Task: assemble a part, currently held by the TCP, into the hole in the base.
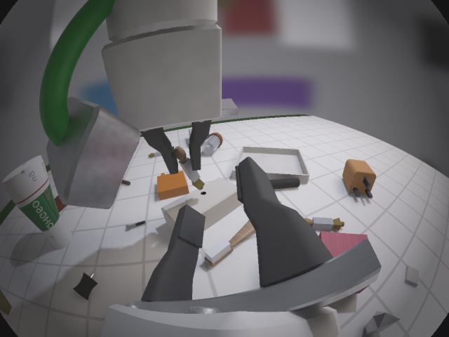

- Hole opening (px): [203, 193]
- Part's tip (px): [200, 187]
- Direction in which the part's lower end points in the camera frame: [0.30, 0.71, 0.64]
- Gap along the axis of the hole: 12.3 mm
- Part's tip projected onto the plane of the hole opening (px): [202, 197]

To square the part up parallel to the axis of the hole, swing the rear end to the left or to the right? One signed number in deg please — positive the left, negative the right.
-16

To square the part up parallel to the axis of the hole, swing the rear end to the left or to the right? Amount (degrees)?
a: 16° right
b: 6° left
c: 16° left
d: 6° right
a

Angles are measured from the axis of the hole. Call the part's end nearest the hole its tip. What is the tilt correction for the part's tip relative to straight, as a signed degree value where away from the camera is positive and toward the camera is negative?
-11°

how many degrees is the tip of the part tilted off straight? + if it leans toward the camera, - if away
-11°

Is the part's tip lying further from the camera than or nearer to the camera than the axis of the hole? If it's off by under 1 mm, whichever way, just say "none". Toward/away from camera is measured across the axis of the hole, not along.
Nearer

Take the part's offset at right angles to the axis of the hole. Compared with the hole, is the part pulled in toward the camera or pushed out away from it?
Pulled in
